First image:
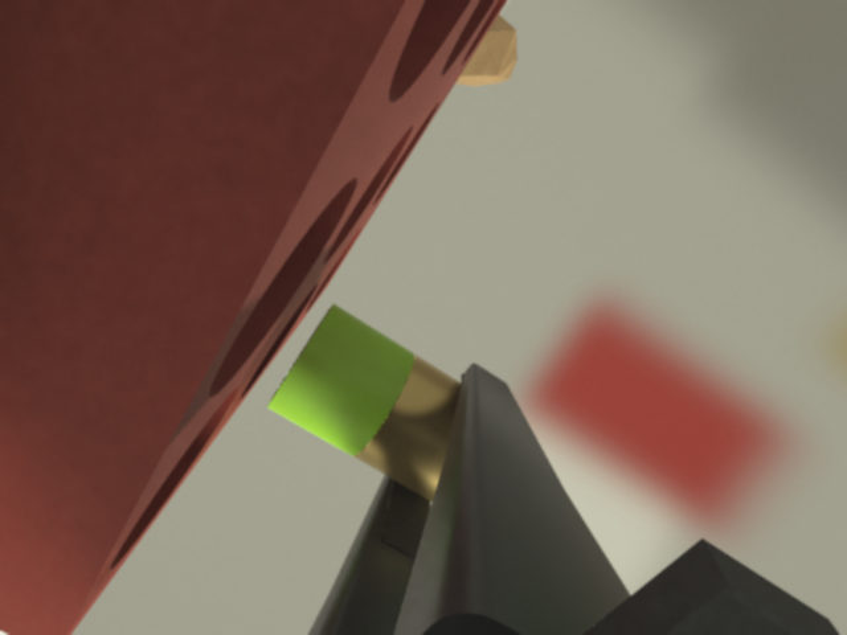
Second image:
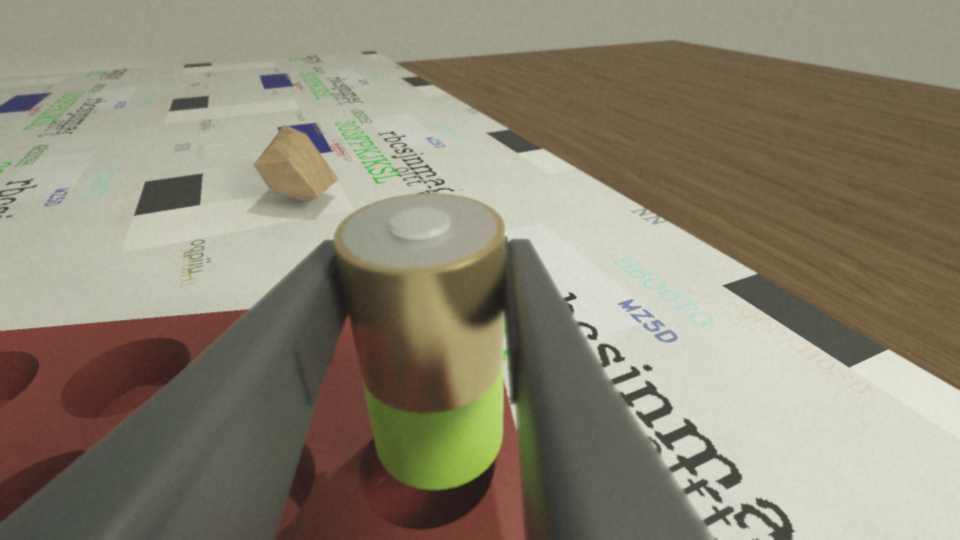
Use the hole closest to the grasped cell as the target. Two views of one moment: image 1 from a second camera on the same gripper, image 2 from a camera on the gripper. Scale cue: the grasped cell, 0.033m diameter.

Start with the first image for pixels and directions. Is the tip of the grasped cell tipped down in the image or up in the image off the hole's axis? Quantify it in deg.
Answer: down, 1°

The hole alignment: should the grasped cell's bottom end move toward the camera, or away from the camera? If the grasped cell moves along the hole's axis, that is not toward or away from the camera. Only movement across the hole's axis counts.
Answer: toward

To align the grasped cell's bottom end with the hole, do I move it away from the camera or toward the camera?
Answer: toward
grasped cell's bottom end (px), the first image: (300, 353)
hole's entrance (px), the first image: (280, 340)
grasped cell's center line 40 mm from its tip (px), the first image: (422, 426)
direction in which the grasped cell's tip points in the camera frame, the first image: [-0.83, -0.53, -0.16]
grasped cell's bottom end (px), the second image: (439, 432)
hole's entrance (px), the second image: (427, 462)
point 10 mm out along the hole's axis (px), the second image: (424, 437)
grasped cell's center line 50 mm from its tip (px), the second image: (424, 273)
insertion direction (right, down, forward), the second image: [0.00, 0.84, 0.54]
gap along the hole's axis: 6.1 mm
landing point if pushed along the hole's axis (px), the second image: (440, 447)
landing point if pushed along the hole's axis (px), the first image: (280, 341)

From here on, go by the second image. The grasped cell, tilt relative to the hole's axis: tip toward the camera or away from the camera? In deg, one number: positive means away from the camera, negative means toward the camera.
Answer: 0
